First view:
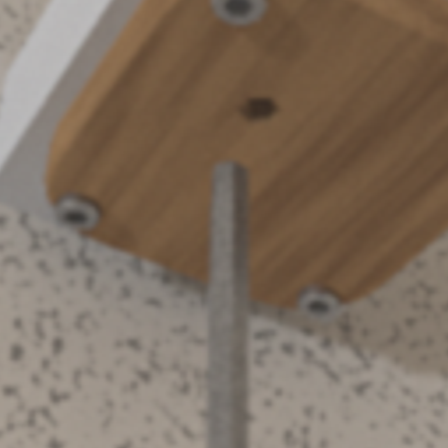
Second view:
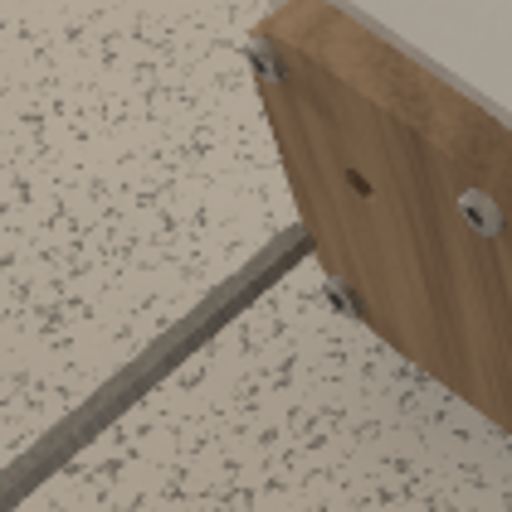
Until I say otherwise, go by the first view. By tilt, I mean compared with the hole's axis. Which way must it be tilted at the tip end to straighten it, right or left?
right
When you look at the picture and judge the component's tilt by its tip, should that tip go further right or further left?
The tip should go further right.
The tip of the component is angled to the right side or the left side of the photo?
It is angled to the left side.
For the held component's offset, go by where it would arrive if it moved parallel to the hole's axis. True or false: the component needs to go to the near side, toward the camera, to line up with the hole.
True
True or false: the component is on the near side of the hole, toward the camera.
False
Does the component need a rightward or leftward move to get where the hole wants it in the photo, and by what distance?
Rightward, 2 mm
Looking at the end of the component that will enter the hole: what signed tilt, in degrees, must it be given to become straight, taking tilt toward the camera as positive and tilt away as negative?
-2°
